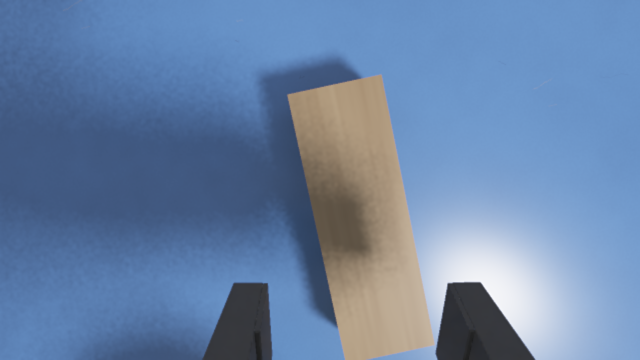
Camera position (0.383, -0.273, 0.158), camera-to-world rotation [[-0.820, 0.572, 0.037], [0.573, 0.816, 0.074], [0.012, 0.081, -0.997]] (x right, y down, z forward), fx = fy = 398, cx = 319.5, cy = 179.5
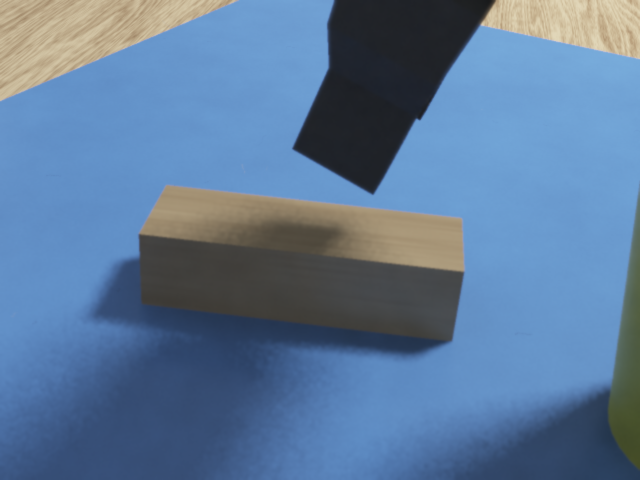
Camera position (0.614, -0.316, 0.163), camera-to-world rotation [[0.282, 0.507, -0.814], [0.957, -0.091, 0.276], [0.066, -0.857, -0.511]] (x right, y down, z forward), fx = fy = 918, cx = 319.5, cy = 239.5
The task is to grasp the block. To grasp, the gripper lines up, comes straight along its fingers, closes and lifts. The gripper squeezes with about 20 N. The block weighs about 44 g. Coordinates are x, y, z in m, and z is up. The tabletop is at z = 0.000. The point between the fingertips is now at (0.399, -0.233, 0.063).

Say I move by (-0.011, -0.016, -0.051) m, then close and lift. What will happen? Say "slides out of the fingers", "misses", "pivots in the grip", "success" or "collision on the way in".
collision on the way in

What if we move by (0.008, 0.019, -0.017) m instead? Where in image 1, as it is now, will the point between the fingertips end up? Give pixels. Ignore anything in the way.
(364, 359)

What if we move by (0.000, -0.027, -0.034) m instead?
(298, 208)
